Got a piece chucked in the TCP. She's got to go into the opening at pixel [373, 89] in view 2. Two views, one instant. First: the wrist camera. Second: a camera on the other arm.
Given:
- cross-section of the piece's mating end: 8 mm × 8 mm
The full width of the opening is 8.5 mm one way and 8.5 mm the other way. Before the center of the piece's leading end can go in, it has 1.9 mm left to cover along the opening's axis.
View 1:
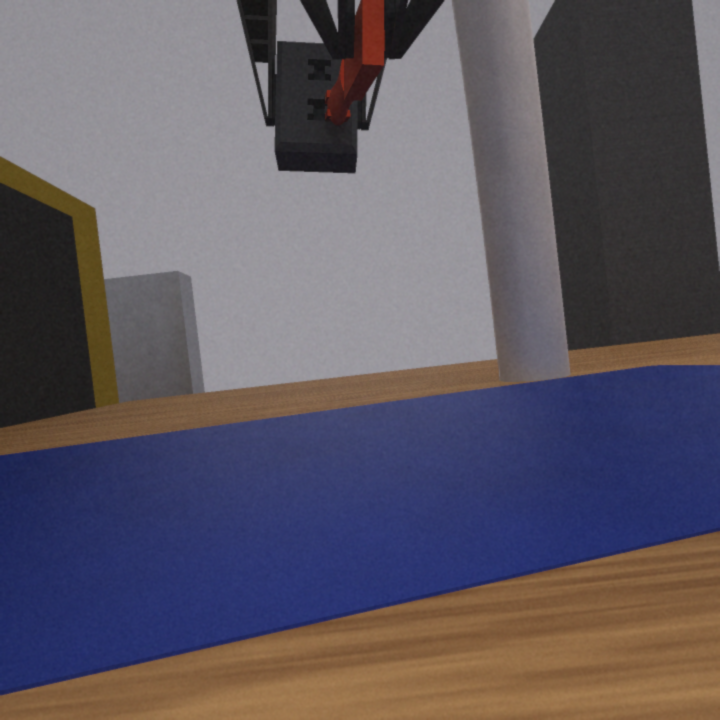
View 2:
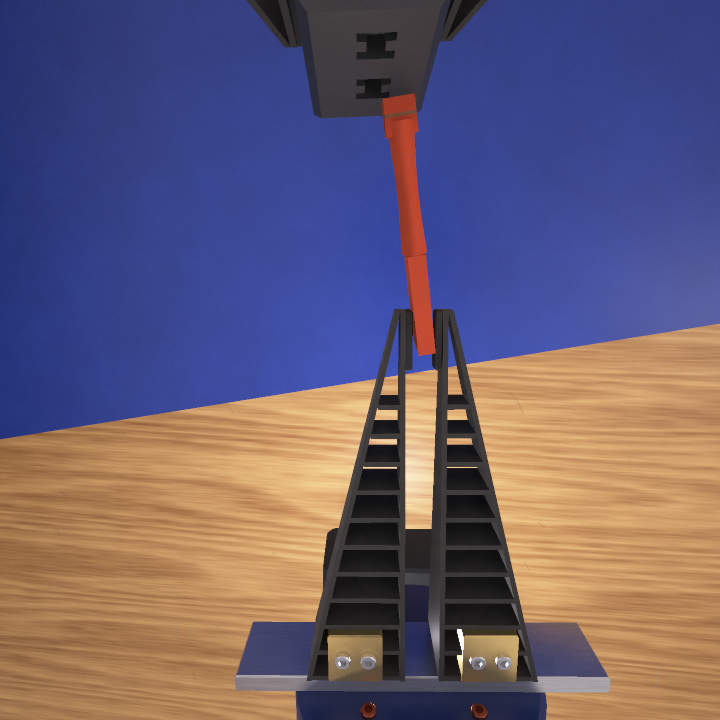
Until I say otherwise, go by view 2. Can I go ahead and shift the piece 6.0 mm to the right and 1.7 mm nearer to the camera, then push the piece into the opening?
No. That move goes the wrong way. Swing the piece's back end 4° to the left and 22° nearer to the camera, pivoting on its leading end. Twist it 3° clockwise, as seen from its back end. Move the piece 6.0 mm to the left and 1.7 mm nearer to the camera. Then guide it straight in.

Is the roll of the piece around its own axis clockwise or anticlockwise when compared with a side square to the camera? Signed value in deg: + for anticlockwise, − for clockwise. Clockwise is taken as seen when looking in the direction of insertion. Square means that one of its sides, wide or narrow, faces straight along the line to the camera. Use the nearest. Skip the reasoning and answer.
-5

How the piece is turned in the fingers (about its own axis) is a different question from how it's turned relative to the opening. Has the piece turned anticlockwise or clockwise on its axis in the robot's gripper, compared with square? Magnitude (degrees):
1° clockwise
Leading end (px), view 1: (335, 109)
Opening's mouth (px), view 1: (318, 109)
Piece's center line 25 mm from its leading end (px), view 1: (345, 89)
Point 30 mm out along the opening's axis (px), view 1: (316, 44)
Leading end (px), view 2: (397, 98)
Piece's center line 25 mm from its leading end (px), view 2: (408, 201)
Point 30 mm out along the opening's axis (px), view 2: (378, 209)
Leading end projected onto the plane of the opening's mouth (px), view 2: (397, 90)
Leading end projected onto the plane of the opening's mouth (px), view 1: (335, 113)
